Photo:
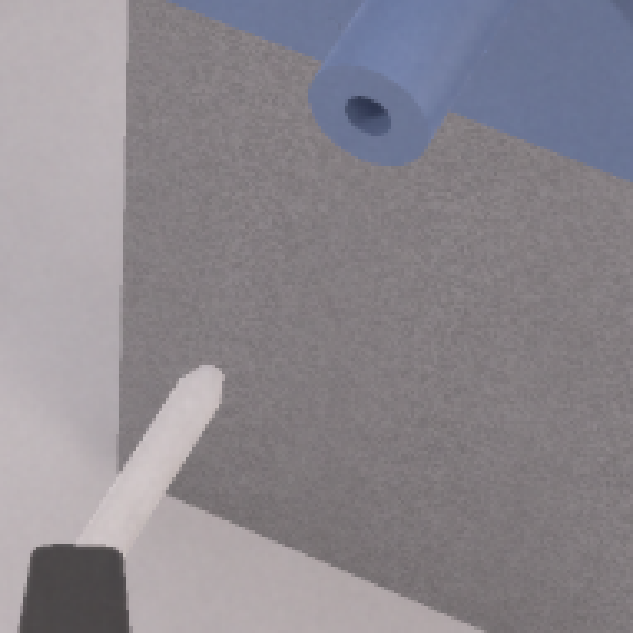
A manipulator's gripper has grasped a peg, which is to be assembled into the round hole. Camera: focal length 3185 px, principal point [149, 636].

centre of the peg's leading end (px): [212, 372]
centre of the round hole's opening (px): [368, 116]
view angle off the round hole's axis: 51°
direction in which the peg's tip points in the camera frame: [0.45, -0.75, 0.49]
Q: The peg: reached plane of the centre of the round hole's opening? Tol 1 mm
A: no
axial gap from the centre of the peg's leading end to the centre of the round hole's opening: 34 mm
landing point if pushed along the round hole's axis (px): [365, 130]
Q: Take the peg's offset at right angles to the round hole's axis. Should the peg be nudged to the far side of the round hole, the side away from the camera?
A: No
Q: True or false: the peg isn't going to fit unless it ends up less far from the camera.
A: True
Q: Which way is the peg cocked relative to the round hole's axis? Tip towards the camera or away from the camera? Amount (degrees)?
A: 0°
